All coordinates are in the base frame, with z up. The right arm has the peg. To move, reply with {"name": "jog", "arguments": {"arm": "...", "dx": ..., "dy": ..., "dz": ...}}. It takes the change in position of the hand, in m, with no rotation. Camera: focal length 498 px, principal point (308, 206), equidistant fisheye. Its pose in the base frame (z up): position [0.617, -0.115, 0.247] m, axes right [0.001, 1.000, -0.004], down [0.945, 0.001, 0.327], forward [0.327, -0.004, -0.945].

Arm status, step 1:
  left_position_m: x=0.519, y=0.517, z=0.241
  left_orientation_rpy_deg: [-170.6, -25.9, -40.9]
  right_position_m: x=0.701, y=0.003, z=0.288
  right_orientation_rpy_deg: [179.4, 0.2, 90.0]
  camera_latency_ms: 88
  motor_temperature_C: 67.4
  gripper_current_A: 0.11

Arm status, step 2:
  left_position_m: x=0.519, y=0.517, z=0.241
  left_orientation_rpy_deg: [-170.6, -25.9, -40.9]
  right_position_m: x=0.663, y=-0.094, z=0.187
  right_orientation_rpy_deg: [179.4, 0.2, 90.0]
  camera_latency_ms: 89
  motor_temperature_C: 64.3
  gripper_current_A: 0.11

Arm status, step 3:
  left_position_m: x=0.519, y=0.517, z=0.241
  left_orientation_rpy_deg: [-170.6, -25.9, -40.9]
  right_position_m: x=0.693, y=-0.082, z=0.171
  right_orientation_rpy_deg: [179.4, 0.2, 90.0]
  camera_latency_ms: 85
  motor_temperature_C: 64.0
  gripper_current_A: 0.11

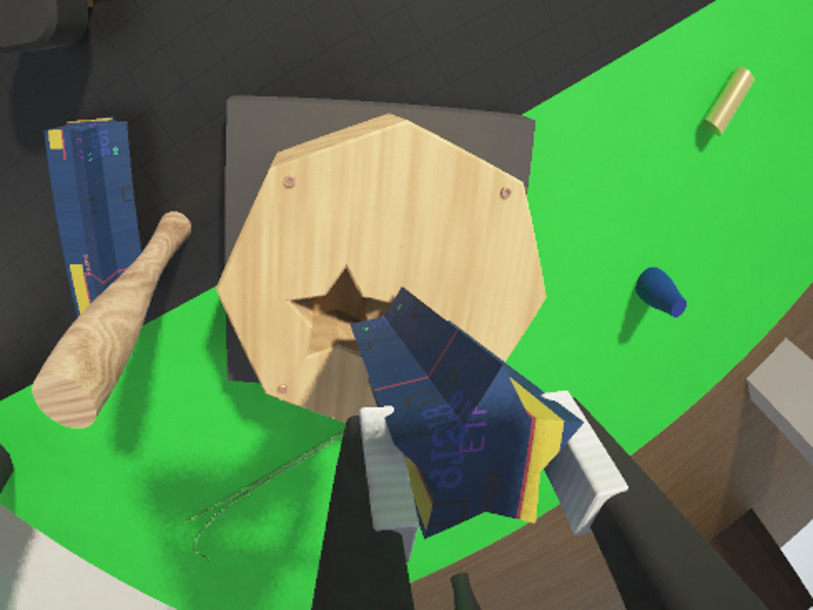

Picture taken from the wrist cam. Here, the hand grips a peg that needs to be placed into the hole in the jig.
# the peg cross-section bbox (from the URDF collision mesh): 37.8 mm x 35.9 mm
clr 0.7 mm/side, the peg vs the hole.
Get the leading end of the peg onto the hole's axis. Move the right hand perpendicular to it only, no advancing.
{"name": "jog", "arguments": {"arm": "right", "dx": -0.003, "dy": -0.021, "dz": 0.000}}

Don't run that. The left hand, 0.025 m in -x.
{"name": "jog", "arguments": {"arm": "left", "dx": -0.025, "dy": 0.000, "dz": 0.000}}
